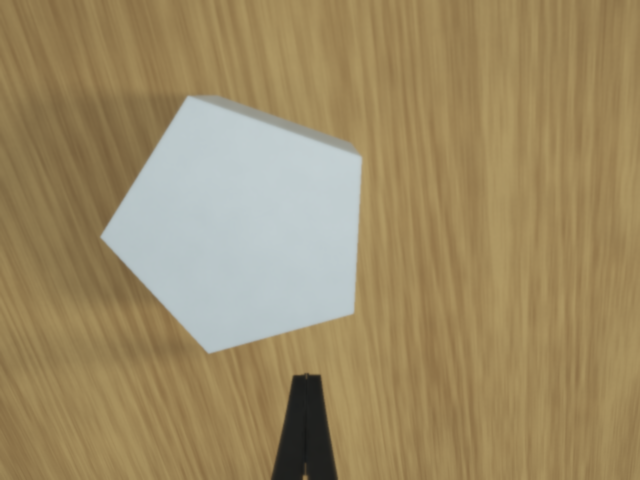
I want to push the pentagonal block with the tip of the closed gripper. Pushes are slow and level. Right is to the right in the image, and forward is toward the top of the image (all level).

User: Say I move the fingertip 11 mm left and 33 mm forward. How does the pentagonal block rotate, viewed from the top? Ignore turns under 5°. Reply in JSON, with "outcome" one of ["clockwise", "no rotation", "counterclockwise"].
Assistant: {"outcome": "no rotation"}

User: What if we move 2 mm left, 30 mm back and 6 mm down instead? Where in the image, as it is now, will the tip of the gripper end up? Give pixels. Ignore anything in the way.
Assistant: (301, 438)
